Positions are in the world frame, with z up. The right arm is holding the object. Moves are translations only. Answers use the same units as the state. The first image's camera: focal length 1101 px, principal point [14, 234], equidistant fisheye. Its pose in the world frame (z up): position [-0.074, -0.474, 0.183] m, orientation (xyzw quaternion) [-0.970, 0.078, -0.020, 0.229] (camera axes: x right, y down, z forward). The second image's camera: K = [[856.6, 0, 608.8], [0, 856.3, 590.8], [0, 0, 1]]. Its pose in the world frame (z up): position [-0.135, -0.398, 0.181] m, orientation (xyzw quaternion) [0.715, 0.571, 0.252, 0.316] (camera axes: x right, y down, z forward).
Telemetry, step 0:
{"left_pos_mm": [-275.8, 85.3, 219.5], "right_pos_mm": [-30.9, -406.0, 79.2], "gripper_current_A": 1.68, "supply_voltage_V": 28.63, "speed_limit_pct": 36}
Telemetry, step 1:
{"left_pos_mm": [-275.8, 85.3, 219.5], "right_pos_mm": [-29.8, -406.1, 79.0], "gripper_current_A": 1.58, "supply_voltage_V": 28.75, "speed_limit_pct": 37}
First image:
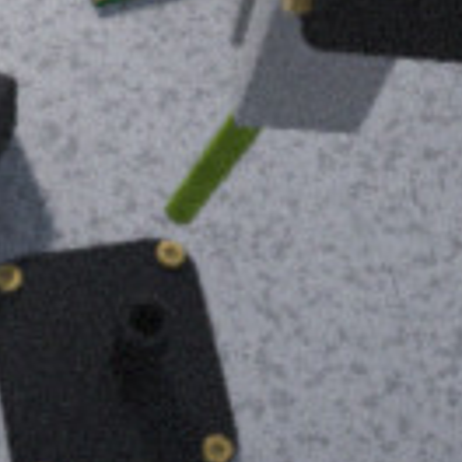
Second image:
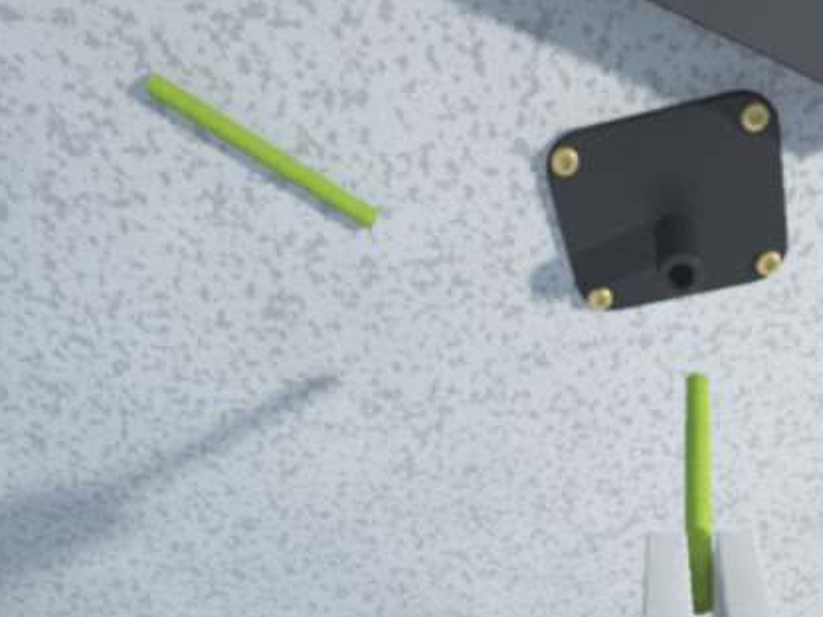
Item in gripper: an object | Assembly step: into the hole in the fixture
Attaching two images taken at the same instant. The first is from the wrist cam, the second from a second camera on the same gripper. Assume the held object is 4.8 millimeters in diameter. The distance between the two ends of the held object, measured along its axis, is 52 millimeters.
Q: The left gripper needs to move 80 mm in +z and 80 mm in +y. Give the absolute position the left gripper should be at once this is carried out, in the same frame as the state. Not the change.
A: [-275.8, 165.3, 299.5]

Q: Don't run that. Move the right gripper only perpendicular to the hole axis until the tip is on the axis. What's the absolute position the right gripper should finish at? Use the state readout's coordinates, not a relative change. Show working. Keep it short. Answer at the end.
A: Now at [-29.8, -406.1, 79.0]
Move by [-0.6, -0.9, 0.0]
x: -29.8 - 0.6 = -30.4
y: -406.1 - 0.9 = -407.0
z: 79.0 + 0.0 = 79.0
=> [-30.4, -407.0, 79.0]

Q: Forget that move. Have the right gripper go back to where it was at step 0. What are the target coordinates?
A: [-30.9, -406.0, 79.2]
